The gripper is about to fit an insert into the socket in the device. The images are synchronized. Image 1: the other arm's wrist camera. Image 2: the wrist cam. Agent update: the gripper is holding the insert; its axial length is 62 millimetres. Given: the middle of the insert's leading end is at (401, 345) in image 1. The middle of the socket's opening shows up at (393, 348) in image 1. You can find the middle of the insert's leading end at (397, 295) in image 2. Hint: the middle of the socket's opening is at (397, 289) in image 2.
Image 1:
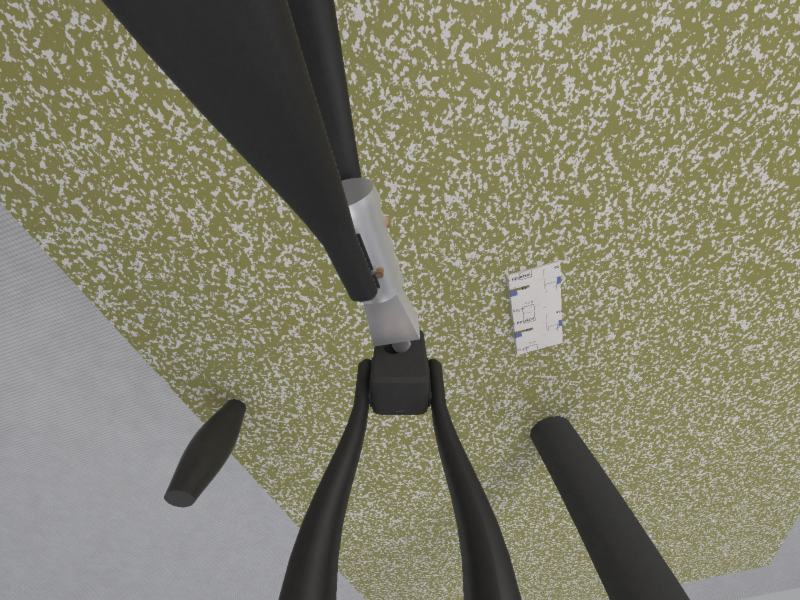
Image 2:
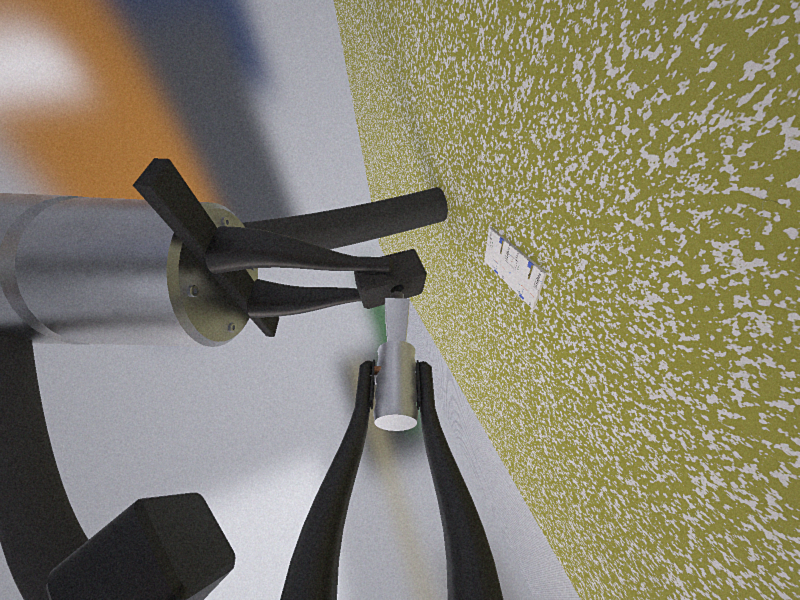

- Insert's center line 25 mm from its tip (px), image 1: (384, 301)
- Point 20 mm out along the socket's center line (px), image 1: (392, 301)
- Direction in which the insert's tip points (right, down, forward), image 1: [0.22, 0.67, 0.71]
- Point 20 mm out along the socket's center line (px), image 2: (412, 323)
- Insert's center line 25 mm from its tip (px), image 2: (396, 336)
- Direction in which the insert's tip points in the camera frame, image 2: [0.00, -0.72, 0.70]
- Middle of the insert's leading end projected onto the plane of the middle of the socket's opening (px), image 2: (396, 293)
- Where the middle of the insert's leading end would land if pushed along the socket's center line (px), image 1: (401, 349)

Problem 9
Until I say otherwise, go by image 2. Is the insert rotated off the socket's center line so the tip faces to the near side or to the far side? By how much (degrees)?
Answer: 18° to the far side

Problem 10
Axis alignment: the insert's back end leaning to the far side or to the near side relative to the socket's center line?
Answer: Near side

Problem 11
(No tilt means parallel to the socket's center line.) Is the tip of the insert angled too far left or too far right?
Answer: Too far right

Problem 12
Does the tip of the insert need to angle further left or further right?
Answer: Further left

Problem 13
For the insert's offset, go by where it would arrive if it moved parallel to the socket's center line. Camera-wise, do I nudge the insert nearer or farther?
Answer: nearer

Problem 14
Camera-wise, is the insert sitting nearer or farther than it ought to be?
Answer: farther
